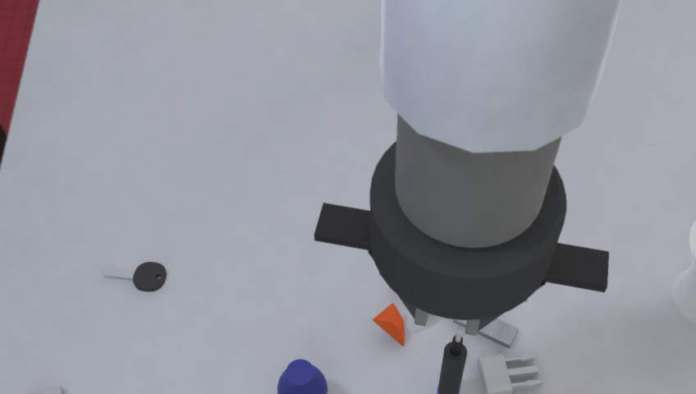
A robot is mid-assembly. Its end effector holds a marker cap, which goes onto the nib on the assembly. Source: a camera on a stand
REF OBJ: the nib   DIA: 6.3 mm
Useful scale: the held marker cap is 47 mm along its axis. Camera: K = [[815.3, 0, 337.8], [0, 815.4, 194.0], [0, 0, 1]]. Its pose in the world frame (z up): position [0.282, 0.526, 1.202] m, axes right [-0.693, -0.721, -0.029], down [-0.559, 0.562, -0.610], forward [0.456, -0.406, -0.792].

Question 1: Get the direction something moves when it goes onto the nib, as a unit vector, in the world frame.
[0.00, 0.00, -1.00]

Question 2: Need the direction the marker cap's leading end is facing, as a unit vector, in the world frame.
[0.43, 0.25, -0.87]

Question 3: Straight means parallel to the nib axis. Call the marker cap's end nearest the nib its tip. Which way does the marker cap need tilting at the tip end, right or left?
Right

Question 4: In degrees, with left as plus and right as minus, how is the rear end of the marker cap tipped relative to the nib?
-30°

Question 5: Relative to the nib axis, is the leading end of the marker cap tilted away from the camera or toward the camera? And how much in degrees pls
3 degrees away

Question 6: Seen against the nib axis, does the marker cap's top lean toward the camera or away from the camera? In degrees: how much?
3 degrees toward

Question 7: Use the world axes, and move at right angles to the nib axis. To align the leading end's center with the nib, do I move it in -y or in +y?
-y

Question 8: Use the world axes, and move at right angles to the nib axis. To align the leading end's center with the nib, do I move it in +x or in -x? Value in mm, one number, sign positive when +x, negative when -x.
-18

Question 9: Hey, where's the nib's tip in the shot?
[459, 331]

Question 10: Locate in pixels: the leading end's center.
[414, 325]

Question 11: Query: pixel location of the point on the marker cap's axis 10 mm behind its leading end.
[424, 319]

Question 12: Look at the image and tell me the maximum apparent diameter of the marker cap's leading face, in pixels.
20

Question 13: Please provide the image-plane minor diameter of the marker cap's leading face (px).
15

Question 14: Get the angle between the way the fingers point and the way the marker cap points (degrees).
30

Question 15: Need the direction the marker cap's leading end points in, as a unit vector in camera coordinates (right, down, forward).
[-0.45, 0.43, 0.78]

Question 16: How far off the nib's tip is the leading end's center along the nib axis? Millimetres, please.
5 mm

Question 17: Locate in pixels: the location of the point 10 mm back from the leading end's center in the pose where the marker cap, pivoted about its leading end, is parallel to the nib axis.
[415, 315]

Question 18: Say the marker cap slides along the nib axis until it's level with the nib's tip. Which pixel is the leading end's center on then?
[413, 329]
